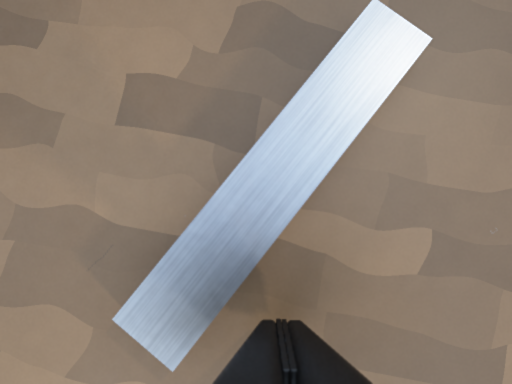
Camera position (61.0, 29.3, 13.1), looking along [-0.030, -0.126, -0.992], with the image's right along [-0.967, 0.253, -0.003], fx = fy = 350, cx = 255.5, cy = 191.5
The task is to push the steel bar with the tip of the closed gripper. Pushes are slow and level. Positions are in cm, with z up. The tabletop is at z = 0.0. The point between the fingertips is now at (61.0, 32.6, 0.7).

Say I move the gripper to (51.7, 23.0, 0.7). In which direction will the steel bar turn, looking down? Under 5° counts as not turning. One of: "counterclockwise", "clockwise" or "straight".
straight

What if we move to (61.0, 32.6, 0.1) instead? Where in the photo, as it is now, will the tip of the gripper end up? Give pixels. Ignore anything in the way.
(279, 330)

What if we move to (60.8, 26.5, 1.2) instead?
(240, 158)

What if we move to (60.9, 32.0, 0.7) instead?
(278, 314)

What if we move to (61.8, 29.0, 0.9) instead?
(230, 236)

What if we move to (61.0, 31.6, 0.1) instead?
(272, 301)

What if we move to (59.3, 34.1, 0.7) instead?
(342, 366)
